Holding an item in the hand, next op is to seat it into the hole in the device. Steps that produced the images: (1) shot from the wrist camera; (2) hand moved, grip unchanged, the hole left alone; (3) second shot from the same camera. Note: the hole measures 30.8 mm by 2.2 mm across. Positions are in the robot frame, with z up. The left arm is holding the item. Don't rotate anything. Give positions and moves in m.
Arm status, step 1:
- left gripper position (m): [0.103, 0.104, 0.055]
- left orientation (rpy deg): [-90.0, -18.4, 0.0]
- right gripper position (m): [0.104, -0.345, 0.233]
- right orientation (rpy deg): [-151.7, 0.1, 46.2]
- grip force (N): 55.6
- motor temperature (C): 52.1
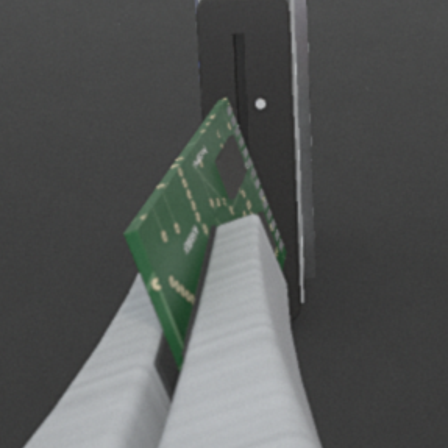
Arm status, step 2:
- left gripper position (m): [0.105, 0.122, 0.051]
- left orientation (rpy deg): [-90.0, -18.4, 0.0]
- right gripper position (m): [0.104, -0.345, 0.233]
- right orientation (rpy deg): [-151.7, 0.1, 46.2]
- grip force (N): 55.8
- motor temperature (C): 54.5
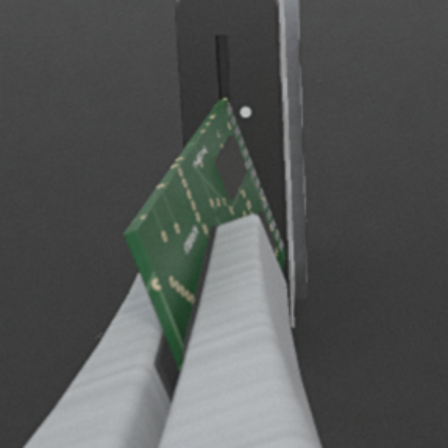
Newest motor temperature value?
54.5 C
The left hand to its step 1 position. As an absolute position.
[0.103, 0.104, 0.055]
